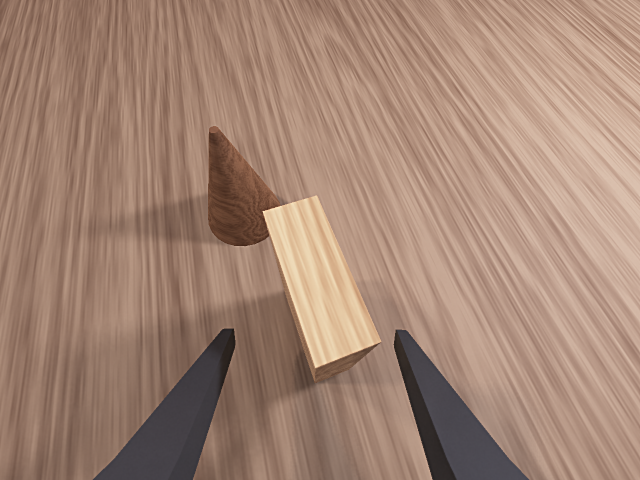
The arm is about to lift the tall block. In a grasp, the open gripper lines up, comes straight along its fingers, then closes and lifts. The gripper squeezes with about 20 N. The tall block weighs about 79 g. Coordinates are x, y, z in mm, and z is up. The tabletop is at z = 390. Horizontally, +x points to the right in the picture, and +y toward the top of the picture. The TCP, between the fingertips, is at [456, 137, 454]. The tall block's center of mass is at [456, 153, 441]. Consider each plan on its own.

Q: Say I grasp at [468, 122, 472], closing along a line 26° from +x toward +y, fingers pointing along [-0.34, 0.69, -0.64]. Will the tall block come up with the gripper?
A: No

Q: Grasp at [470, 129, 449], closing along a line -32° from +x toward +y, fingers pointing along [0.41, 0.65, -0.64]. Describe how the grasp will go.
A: It slips out as the fingers close.

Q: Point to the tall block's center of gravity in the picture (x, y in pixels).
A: [315, 308]

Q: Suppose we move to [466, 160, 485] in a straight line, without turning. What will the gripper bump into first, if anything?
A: Nothing

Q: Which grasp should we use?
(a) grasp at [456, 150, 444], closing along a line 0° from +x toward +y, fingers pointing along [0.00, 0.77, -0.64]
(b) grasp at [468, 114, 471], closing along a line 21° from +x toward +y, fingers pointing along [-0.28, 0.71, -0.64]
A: (a)

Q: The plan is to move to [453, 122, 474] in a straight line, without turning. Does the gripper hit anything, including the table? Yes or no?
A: No

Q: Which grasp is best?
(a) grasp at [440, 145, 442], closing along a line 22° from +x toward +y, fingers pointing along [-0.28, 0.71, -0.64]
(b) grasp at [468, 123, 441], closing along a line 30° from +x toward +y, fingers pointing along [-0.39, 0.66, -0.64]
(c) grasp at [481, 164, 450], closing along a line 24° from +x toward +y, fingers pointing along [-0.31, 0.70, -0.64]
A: (a)

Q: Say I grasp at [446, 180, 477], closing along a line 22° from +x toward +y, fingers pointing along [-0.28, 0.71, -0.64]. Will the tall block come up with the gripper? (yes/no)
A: yes

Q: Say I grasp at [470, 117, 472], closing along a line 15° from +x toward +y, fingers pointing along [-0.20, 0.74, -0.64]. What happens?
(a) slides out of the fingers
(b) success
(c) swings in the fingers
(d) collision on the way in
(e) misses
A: e
